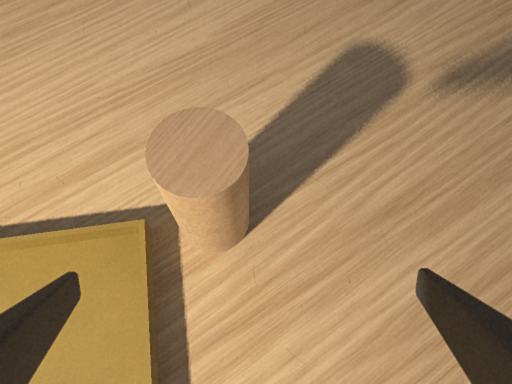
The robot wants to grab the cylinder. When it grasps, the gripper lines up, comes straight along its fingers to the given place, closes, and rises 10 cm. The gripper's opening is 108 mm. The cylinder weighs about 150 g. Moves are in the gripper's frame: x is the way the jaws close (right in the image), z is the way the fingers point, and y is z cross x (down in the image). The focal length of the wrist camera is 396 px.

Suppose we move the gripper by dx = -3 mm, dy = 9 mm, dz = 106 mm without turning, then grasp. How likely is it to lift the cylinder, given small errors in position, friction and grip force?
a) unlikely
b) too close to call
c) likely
a

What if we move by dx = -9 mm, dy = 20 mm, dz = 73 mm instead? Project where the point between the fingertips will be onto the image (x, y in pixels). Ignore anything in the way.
(231, 243)

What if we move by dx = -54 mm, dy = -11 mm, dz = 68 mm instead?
(134, 188)
